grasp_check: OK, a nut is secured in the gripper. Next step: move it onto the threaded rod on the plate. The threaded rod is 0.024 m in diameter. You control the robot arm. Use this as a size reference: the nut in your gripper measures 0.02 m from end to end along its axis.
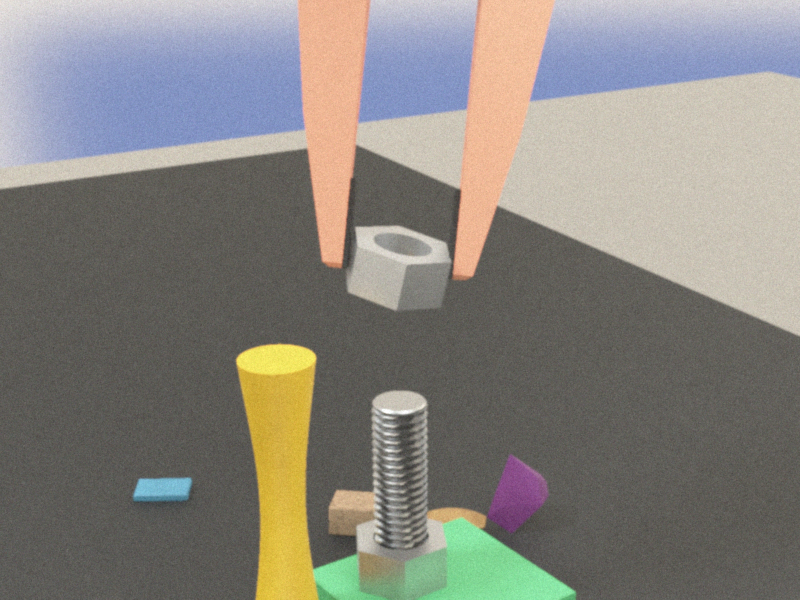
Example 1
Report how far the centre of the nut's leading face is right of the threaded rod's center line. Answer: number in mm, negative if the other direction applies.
-2.2
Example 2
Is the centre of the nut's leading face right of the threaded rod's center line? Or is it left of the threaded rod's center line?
left
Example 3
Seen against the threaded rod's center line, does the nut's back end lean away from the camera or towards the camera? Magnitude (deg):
towards, 3°
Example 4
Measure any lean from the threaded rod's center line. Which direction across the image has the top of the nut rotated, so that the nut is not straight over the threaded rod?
Right
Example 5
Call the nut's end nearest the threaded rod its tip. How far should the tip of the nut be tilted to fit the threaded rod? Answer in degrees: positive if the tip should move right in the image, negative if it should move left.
+12°
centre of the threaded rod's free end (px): [399, 400]
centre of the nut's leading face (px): [392, 290]
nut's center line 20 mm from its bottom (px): [402, 245]
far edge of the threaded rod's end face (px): [399, 390]
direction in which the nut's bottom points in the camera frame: [-0.21, 0.91, 0.37]
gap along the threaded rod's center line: 50.0 mm
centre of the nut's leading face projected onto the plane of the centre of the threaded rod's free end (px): [394, 401]
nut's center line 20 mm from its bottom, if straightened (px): [392, 243]
